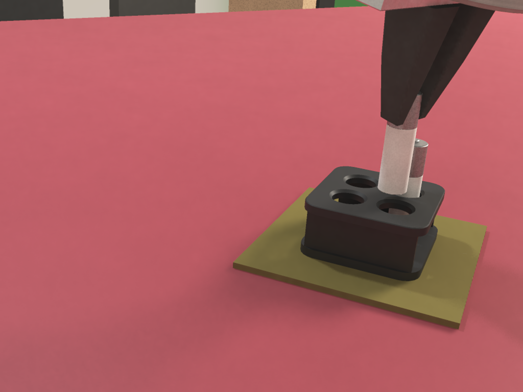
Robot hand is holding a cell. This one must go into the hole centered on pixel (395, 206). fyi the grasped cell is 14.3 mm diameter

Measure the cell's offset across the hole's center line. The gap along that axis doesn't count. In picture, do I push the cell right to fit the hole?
Yes
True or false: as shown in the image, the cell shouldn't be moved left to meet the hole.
True
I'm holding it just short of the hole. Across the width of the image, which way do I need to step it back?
To the right.
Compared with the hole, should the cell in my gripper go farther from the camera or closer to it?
It should go closer to the camera.
